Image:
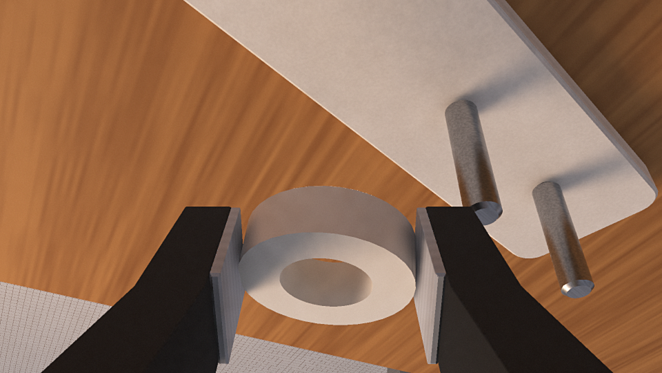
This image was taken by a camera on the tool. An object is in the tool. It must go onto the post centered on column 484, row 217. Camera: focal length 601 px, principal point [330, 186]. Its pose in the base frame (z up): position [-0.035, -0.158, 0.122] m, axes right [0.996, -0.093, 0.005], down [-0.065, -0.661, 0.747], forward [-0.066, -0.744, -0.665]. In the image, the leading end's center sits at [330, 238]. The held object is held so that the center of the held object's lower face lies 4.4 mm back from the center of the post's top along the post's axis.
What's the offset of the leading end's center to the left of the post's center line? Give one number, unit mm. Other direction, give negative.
31.6
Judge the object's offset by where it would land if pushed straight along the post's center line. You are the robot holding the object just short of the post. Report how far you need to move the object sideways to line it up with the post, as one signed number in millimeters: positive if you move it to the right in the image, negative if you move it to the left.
+31.6 mm
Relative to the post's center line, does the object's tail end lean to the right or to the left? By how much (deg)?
Left, 6°
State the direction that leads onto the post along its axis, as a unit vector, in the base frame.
[0.00, 0.00, -1.00]
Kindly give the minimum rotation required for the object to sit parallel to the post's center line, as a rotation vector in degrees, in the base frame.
[-2, 6, 0]
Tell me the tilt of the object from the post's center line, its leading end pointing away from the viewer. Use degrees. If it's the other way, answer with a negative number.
-1
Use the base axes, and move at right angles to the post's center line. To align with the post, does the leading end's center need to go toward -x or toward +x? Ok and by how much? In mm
+x, 31.8 mm
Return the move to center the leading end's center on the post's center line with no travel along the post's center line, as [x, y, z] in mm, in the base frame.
[31.8, -1.7, 0.0]
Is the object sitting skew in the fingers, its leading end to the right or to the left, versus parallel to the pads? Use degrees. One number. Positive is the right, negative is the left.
5
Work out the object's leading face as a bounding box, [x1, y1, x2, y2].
[247, 184, 415, 281]
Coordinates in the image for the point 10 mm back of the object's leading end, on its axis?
[326, 281]
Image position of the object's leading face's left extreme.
[250, 240]
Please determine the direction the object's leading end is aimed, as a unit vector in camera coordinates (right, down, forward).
[0.09, -0.77, 0.63]
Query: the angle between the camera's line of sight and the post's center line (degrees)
53°
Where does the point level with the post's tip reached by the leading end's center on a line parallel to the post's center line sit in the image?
[330, 221]
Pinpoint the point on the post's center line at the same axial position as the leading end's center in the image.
[488, 234]
